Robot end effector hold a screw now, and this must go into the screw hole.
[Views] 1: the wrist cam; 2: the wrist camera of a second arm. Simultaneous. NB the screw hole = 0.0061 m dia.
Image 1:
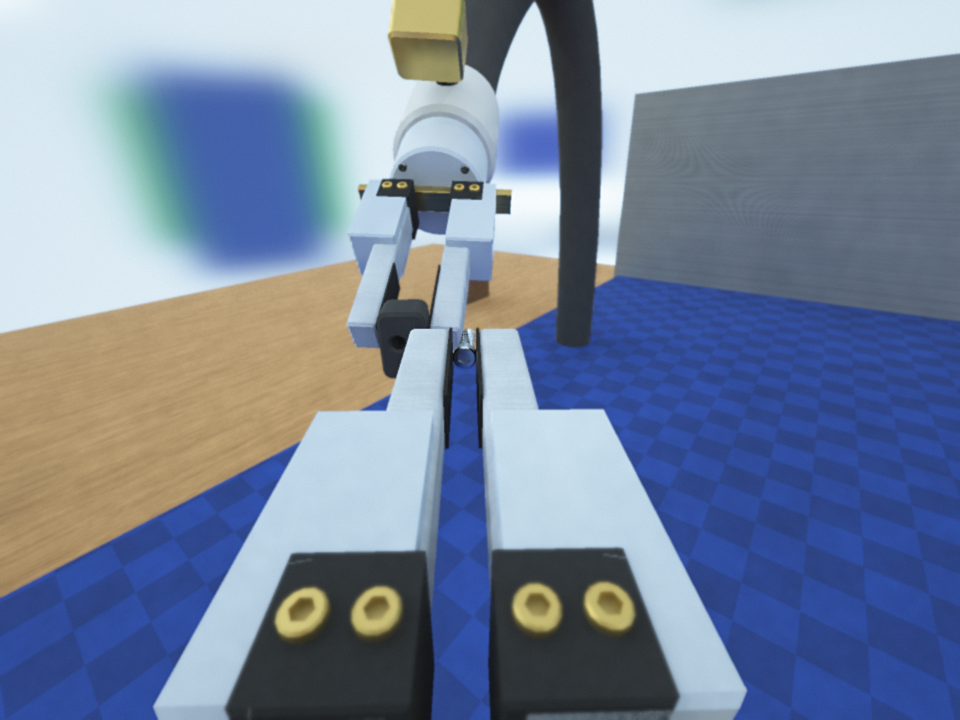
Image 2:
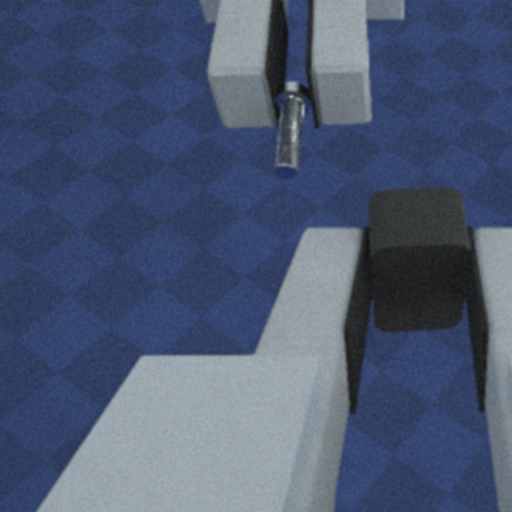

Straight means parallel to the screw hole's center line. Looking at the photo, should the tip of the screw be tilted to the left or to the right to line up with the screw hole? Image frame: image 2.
To the right.

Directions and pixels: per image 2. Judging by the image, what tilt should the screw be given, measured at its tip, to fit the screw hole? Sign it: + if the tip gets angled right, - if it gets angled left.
3.2°

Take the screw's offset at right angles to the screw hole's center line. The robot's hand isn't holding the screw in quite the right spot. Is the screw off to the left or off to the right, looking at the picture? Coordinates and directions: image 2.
It's off to the left.

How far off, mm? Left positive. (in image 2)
28.8 mm

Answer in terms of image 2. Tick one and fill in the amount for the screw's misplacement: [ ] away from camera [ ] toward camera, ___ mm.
Toward camera, 6.9 mm

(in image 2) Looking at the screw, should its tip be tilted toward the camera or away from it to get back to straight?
toward

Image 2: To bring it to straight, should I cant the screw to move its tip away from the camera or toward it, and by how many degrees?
Tip toward the camera, 5.8°

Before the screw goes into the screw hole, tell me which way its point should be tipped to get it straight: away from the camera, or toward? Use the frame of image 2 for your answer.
Toward
